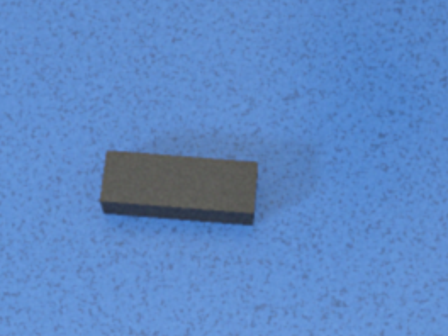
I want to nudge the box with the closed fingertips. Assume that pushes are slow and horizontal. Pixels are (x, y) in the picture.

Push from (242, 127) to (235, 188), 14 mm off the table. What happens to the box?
It slides, and turns clockwise by about 25° (seen from above).
